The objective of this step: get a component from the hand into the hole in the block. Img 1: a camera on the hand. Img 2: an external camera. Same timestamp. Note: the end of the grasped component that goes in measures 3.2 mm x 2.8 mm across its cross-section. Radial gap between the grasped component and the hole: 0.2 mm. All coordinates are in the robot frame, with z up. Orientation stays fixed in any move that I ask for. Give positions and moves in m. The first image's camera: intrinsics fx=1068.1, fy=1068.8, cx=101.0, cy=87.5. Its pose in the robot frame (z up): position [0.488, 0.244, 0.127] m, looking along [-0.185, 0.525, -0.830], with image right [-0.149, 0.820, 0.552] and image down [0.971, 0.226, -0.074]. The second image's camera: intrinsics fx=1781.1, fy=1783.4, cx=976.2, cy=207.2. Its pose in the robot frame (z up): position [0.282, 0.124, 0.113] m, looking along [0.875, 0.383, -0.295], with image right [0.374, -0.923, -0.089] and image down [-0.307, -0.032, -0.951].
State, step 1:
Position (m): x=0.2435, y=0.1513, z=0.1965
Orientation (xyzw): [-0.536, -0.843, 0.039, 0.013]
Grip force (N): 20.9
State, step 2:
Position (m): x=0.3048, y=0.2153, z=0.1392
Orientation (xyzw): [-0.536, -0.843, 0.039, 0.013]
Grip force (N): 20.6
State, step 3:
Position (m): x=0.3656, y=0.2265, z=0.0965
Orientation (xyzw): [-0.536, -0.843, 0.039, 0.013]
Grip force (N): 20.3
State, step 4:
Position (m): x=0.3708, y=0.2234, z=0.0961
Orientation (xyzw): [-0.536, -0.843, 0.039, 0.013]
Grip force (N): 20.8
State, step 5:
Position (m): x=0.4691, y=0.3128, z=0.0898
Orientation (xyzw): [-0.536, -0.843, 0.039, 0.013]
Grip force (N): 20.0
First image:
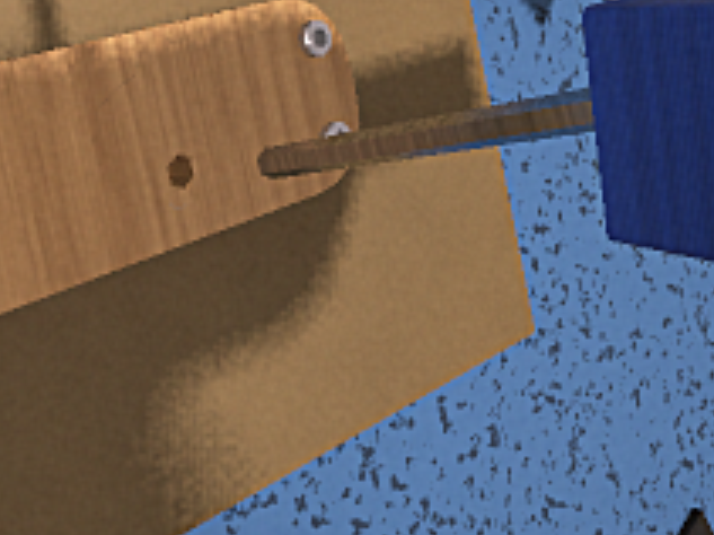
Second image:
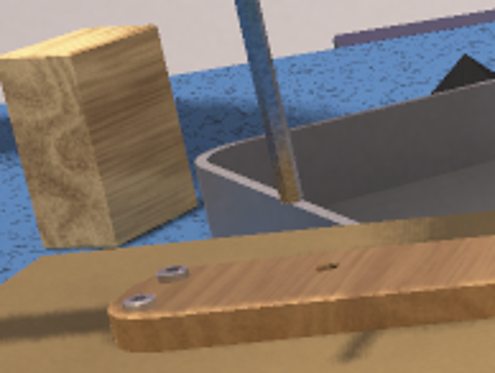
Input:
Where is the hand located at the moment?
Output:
x=0.4691, y=0.3128, z=0.0898

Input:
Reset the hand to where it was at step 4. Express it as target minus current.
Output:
x=-0.0983, y=-0.0894, z=0.0063

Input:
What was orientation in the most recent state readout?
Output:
[-0.536, -0.843, 0.039, 0.013]

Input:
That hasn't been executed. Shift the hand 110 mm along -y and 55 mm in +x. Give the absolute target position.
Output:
x=0.5241, y=0.2028, z=0.0898
